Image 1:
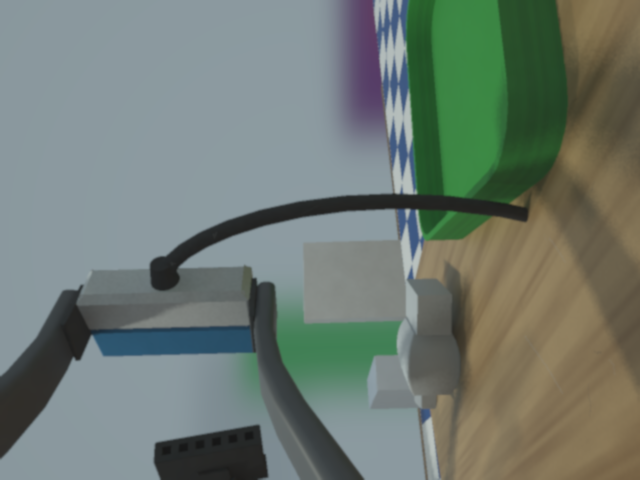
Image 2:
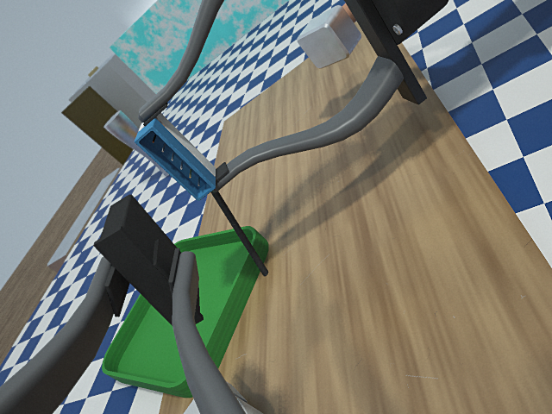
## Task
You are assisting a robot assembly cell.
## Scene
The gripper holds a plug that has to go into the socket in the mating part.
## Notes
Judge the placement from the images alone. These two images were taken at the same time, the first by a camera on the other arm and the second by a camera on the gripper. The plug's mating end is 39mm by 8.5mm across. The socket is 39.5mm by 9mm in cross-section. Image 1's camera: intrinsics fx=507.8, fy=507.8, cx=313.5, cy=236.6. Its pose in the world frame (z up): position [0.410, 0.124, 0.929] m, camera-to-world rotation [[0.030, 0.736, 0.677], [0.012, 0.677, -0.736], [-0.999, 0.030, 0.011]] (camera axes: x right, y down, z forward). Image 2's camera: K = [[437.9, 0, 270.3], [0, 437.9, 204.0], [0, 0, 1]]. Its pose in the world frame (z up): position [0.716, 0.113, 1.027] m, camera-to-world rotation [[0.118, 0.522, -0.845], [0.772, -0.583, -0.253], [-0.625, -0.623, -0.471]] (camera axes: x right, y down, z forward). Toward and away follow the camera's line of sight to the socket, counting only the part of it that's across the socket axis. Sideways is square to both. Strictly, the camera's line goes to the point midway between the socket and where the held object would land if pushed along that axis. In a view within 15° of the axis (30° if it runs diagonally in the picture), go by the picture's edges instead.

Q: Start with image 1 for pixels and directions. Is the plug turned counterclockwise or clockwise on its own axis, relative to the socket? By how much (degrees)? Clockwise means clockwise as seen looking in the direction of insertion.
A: clockwise, 9.5°
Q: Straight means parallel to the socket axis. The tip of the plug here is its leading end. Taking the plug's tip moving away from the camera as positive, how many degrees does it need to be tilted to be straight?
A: -4.5°
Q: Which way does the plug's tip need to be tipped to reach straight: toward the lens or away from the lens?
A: Toward the lens, by 4.5°.
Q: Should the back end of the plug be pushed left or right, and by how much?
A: Right, 2.1°
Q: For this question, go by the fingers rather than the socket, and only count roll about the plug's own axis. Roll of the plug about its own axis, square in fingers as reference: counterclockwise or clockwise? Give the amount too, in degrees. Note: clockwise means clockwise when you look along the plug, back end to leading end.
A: counterclockwise, 27.3°
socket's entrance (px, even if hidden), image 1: (183, 337)
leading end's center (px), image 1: (208, 443)
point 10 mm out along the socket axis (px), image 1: (189, 358)
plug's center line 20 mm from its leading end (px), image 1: (215, 470)
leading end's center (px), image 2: (156, 241)
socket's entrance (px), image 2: (176, 165)
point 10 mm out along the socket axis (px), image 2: (174, 175)
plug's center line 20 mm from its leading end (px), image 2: (153, 276)
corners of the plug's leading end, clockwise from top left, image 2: (109, 206), (130, 192), (199, 273), (179, 284)
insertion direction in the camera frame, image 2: [-0.11, -0.51, 0.85]
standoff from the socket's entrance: 64.0 mm
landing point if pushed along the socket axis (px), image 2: (172, 161)
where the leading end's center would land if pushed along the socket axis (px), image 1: (173, 338)
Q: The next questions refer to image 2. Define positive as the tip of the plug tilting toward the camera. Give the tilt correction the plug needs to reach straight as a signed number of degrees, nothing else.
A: 4.1
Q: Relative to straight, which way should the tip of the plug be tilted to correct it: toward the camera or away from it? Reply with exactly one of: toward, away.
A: toward
